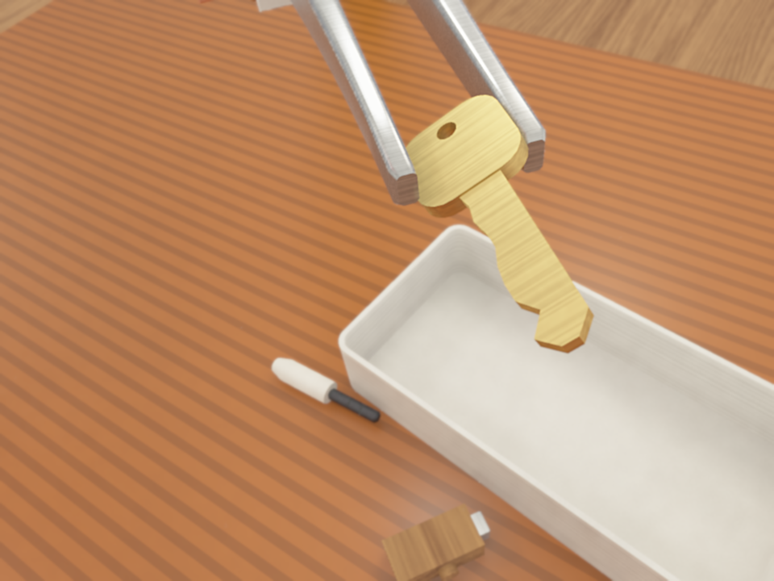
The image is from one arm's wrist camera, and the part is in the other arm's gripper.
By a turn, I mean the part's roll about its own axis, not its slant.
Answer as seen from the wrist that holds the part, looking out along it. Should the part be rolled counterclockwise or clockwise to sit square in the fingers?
counterclockwise

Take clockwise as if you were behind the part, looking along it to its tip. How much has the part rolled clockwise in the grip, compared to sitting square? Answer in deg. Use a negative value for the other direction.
26
